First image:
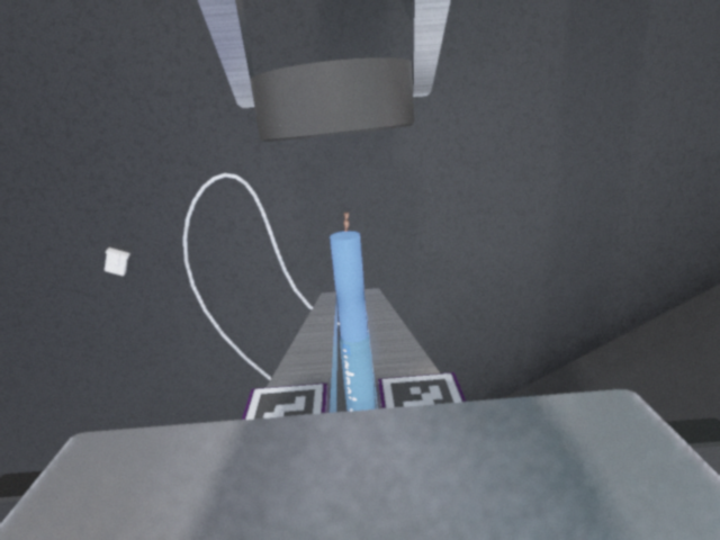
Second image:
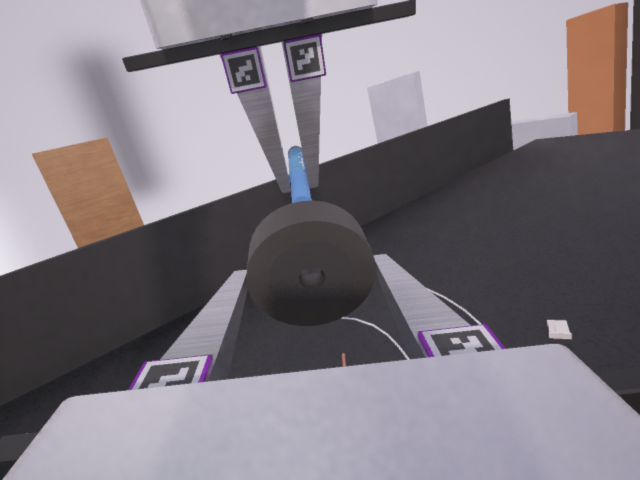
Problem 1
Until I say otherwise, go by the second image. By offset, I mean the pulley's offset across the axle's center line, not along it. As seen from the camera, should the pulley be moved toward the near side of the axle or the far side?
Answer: near
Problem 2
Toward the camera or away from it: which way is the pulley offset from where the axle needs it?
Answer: Away
